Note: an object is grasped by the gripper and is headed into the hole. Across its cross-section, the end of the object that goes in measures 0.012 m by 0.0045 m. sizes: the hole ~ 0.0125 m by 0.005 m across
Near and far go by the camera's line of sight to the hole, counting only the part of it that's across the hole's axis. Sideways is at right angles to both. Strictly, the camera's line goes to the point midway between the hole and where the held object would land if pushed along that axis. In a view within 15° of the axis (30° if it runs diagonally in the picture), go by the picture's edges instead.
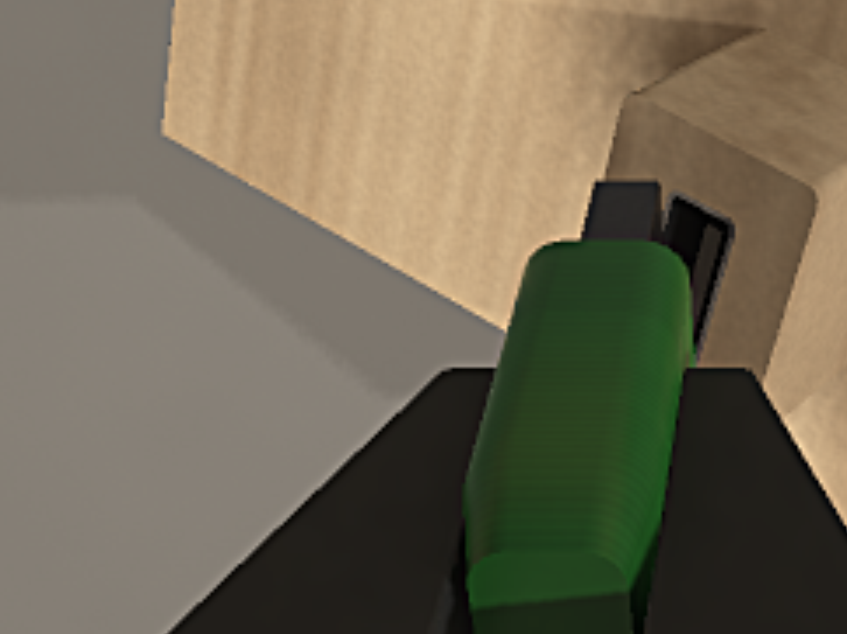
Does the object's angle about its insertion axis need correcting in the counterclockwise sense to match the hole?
No.

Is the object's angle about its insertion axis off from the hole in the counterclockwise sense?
Yes.

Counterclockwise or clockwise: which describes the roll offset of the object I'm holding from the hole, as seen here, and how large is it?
Counterclockwise, 16°.

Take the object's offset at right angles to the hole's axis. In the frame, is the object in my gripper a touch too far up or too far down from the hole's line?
up

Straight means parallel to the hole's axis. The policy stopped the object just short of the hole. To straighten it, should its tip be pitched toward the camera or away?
Its tip should be pitched toward the camera.

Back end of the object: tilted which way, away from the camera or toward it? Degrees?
Toward the camera, 17°

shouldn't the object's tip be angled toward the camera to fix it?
yes

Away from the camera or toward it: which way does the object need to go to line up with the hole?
away

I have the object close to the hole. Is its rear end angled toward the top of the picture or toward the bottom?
Bottom
